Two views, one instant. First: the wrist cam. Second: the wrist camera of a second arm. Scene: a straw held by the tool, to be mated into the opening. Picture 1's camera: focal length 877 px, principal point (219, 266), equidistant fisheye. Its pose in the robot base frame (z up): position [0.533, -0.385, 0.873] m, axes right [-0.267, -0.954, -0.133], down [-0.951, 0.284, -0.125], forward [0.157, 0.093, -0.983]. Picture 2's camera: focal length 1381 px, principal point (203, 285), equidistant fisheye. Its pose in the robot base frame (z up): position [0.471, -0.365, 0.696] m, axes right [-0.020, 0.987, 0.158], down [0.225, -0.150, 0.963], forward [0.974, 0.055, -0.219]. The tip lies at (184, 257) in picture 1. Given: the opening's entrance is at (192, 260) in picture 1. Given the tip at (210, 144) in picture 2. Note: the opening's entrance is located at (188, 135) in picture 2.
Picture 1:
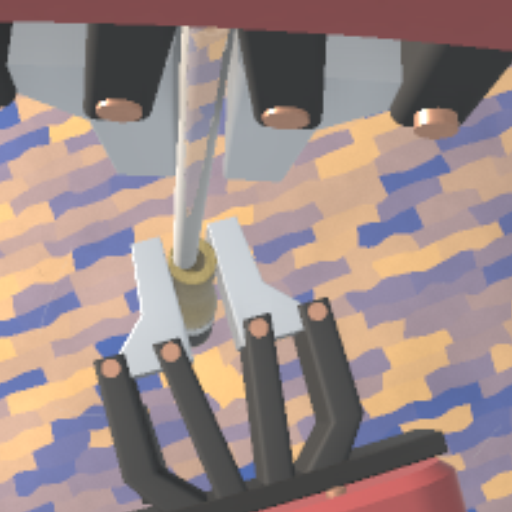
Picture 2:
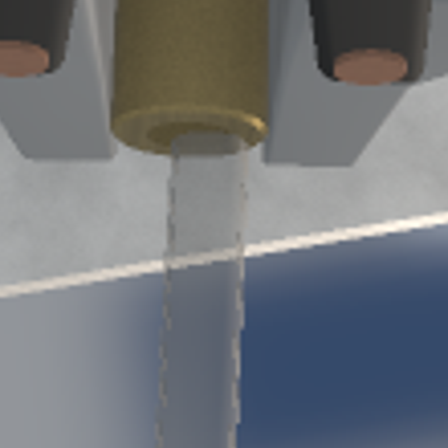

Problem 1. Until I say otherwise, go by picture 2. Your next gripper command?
Shift the straw 1.7 mm left and 1.3 mm to the near side. Then slide it straight in.
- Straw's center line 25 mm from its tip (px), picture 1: (186, 233)
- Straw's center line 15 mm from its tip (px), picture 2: (201, 336)
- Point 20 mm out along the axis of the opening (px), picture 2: (181, 398)
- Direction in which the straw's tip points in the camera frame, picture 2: [0.05, -0.98, 0.21]
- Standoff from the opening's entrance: 0.2 mm
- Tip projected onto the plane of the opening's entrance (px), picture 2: (210, 141)
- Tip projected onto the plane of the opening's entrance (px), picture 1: (184, 257)
